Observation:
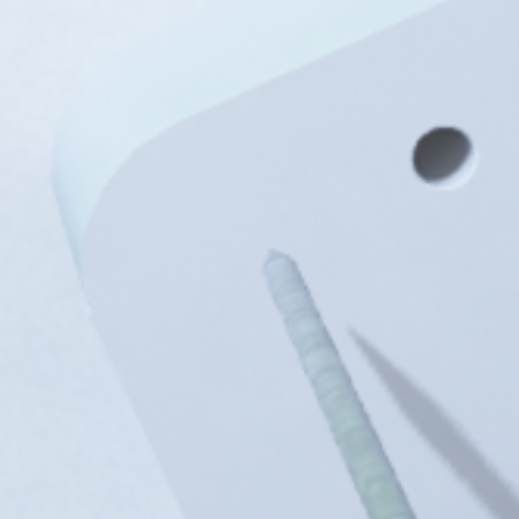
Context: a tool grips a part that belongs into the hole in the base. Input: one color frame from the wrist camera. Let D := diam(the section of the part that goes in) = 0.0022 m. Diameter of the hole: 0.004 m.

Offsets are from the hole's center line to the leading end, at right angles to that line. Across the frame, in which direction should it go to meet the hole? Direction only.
right
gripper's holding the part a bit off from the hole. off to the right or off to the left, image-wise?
to the left
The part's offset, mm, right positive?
-12 mm
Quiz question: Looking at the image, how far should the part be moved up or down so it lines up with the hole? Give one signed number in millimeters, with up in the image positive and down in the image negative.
+5 mm
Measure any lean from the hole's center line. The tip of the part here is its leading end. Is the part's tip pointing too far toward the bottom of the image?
No
